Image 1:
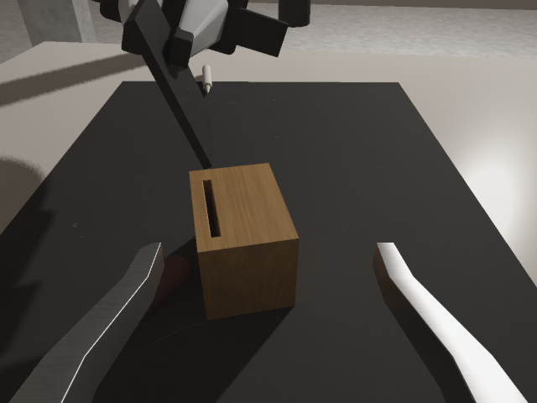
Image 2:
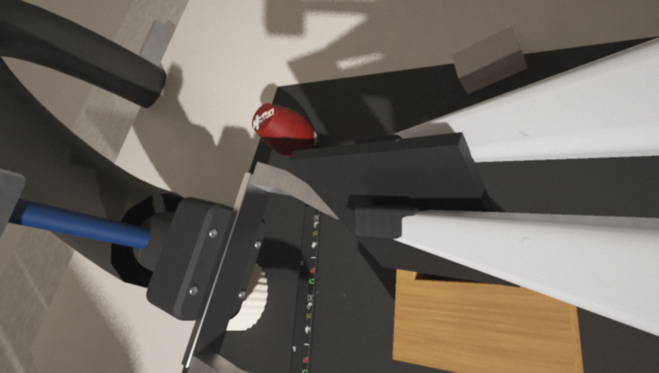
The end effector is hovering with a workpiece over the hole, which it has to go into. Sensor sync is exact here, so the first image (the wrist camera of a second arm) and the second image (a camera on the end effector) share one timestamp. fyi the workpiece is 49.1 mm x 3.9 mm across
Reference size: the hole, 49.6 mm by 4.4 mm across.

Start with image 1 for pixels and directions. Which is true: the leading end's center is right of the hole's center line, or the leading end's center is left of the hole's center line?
Right
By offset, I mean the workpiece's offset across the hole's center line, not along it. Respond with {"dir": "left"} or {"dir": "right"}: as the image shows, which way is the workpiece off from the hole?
{"dir": "right"}
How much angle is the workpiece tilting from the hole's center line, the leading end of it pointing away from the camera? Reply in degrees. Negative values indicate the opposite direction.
0
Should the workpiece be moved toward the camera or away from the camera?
toward the camera
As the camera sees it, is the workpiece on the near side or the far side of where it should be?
the far side
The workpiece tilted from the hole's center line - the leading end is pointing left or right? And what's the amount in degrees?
Right, 19°
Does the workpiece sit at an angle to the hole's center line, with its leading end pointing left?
No
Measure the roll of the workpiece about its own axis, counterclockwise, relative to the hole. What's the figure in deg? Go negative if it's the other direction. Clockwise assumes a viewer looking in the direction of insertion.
-6
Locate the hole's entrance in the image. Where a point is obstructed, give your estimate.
(210, 205)
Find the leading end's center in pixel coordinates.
(208, 140)
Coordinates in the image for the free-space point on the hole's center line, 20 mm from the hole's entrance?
(207, 174)
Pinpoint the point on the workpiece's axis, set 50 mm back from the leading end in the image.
(158, 41)
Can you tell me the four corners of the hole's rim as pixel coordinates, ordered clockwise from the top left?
(202, 180), (210, 180), (220, 235), (211, 237)
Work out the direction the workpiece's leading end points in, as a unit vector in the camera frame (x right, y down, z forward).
[0.32, 0.72, 0.61]
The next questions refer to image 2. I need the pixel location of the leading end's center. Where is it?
(444, 271)
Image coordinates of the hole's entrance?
(466, 276)
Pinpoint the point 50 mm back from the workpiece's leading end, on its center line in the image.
(385, 185)
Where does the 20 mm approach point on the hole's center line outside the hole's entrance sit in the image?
(451, 270)
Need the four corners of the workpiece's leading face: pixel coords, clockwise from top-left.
(385, 258), (521, 276), (519, 288), (382, 267)
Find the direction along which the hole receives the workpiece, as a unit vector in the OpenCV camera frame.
[0.59, 0.31, 0.75]
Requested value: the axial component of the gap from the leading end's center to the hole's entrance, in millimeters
37.1 mm
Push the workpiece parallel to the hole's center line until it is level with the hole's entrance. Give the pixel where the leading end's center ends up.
(473, 282)
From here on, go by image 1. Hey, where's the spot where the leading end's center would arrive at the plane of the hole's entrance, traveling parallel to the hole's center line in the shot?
(214, 202)
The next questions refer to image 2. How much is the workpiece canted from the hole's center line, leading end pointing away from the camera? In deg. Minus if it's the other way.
-6
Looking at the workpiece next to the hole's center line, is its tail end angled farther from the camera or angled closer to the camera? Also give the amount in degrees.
Farther, 6°
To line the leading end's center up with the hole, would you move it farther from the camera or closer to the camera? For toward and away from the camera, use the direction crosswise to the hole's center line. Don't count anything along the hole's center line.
Farther
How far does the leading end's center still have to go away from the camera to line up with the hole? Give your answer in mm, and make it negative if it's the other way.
3.5
